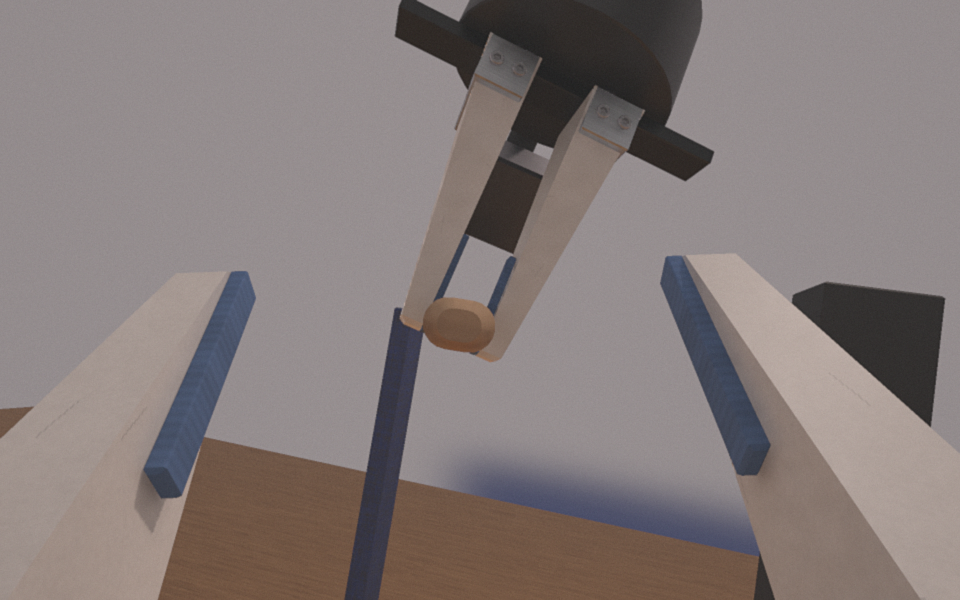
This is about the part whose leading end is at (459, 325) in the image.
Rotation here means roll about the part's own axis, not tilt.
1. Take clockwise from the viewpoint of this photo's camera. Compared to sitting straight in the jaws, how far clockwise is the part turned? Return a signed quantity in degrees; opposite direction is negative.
-15
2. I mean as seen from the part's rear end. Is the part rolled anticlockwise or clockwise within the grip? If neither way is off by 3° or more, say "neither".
Clockwise
